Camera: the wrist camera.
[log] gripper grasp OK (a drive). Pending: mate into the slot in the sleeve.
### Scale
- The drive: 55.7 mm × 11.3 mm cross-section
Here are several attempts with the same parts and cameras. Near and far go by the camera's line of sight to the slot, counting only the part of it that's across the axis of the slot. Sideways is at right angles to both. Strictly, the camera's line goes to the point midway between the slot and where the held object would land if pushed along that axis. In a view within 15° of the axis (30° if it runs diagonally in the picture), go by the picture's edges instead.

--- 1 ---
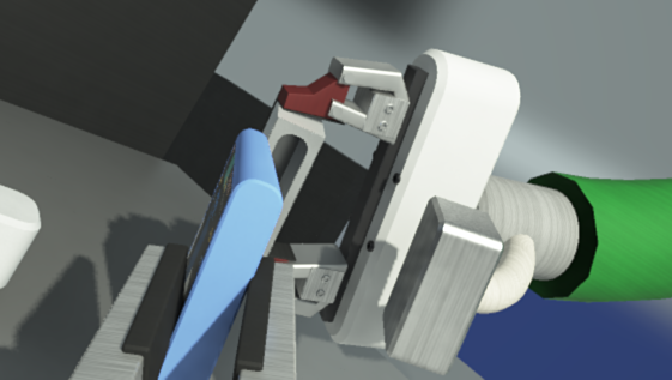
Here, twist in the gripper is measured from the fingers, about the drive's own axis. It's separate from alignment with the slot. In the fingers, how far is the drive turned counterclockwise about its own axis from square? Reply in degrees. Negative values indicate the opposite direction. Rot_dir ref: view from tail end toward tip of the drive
-15
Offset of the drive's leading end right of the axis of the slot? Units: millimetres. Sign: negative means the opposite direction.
-14.8
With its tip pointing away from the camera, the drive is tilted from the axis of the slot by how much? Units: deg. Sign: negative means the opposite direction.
+9
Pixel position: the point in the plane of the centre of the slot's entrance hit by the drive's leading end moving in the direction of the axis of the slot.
[232, 179]
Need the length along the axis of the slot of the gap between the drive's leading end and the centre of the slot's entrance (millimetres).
22.4

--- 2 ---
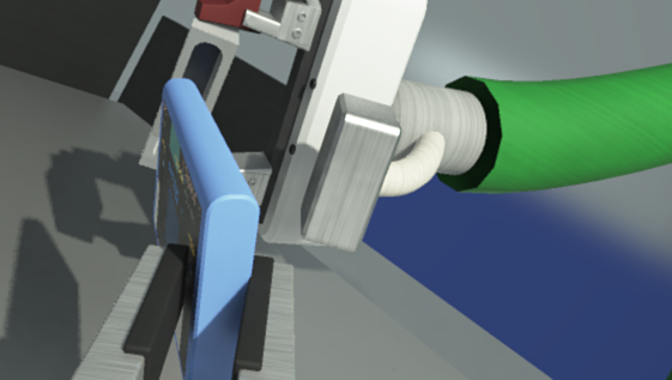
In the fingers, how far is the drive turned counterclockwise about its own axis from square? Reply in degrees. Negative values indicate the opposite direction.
0
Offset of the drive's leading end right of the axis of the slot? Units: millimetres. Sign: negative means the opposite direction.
-0.4
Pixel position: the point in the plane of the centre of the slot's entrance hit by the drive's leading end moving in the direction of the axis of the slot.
[185, 111]
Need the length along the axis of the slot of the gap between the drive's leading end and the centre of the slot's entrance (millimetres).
44.8

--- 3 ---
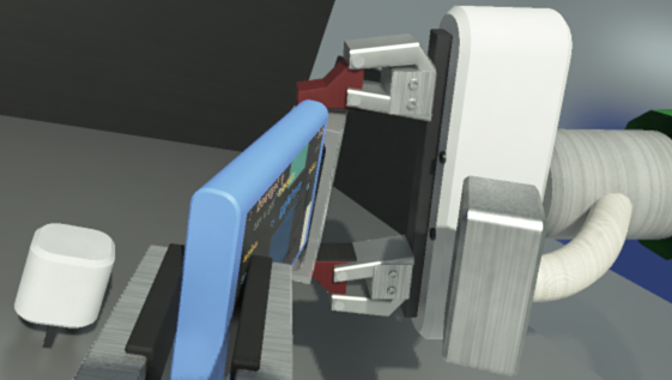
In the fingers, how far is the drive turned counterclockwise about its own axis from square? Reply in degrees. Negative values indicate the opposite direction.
-1
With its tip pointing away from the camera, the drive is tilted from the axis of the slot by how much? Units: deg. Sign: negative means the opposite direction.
+1
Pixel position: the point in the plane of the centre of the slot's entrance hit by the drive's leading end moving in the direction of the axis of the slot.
[306, 164]
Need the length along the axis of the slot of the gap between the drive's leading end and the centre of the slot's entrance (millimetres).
10.4

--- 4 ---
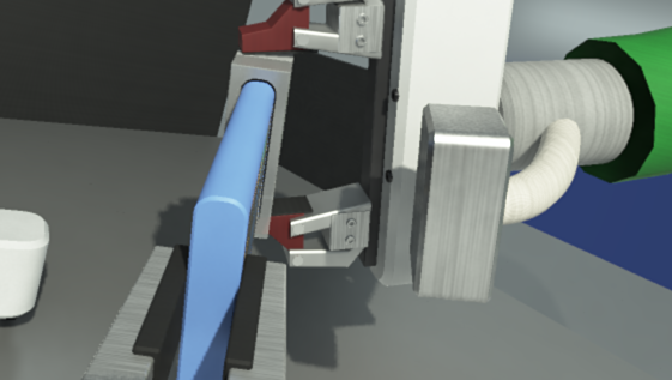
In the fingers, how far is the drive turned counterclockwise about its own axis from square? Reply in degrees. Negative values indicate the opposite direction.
0
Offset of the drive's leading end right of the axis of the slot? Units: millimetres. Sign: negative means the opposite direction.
0.0
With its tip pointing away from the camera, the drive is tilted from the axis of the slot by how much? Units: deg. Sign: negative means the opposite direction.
0
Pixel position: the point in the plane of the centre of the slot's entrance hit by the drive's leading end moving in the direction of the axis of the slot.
[250, 155]
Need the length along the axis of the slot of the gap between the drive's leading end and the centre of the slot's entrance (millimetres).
0.4

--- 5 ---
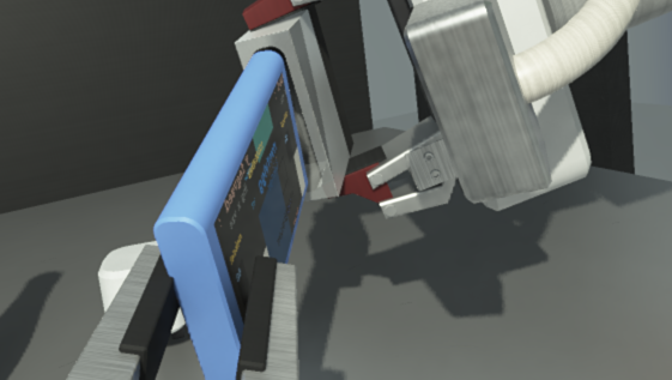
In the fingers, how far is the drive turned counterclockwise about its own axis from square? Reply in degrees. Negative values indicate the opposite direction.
+18
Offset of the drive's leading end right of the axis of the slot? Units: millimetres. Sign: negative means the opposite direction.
-1.7
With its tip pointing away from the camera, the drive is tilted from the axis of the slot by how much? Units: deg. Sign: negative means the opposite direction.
-6
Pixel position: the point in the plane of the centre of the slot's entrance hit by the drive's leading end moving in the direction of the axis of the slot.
[286, 115]
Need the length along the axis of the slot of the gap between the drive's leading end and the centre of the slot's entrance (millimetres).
9.1

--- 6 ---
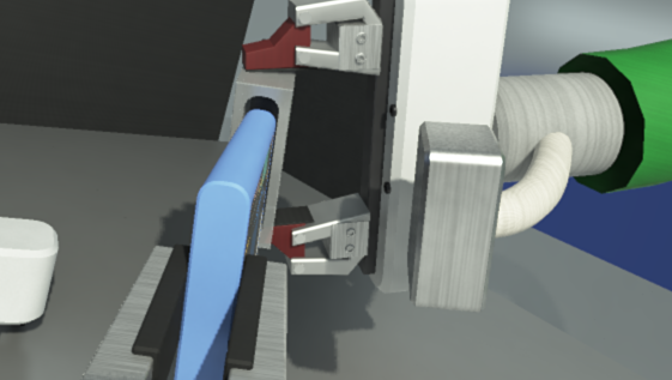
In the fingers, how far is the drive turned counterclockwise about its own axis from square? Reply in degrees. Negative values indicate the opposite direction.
0
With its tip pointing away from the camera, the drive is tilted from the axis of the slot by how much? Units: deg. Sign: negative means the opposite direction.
+8
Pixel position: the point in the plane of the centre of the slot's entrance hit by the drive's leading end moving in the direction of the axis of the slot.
[252, 176]
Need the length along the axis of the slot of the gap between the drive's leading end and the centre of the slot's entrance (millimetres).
7.6

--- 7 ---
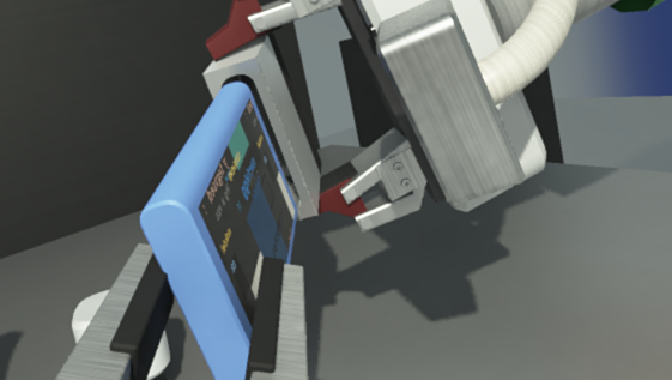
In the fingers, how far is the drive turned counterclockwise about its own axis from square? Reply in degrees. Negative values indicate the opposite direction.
+28
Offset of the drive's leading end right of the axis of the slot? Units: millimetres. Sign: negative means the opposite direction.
0.0
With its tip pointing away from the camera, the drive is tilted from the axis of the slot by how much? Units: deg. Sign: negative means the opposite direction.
0
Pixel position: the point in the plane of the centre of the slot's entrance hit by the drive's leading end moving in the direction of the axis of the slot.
[261, 147]
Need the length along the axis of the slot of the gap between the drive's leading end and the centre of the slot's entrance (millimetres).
6.5

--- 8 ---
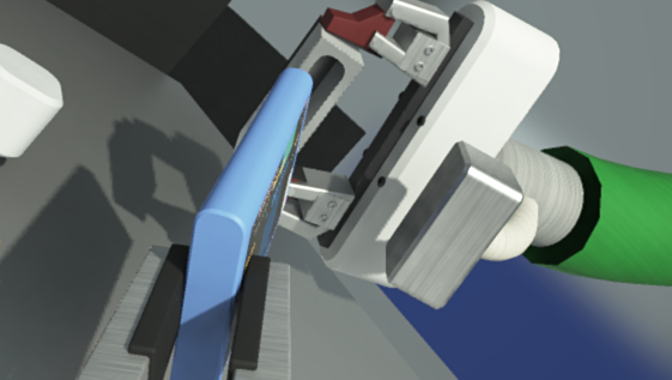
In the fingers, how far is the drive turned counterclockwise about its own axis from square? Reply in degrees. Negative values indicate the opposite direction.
-3
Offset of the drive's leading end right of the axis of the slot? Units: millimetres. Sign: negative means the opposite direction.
-3.4
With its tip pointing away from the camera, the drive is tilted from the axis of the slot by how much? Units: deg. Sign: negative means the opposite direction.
-6
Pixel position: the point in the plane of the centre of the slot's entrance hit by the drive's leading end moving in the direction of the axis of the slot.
[287, 110]
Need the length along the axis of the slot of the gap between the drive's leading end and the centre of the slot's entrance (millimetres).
33.1
